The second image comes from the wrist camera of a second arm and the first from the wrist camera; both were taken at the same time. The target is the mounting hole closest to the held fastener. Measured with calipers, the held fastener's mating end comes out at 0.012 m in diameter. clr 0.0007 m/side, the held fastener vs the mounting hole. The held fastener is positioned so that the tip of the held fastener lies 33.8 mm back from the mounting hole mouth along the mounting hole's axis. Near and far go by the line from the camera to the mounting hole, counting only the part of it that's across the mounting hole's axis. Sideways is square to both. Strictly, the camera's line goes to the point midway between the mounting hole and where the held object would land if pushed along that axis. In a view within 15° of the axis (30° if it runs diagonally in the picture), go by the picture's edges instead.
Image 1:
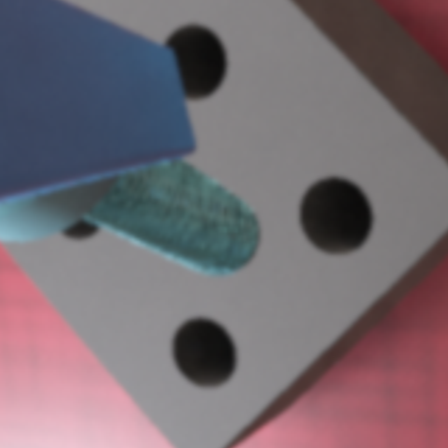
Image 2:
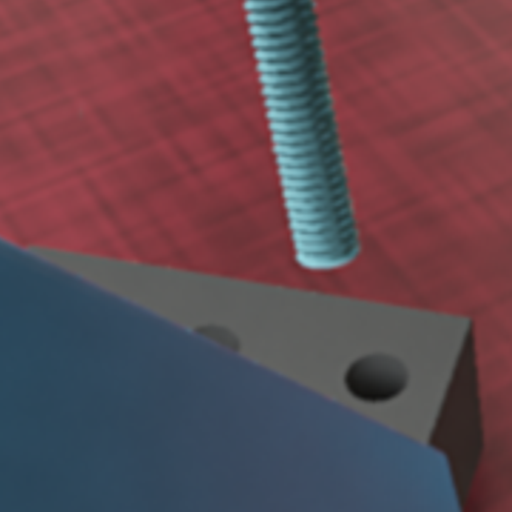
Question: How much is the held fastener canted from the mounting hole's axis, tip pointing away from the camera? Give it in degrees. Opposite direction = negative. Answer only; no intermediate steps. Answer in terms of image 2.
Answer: -22
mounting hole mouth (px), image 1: (335, 216)
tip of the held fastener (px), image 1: (222, 236)
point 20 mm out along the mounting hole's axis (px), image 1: (287, 236)
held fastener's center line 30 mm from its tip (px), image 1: (141, 191)
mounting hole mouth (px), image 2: (376, 377)
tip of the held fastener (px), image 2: (329, 255)
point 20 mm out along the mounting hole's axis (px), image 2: (364, 308)
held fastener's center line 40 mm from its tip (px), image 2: (285, 28)
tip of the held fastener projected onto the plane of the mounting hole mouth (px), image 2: (354, 378)
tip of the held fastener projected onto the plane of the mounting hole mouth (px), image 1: (313, 202)
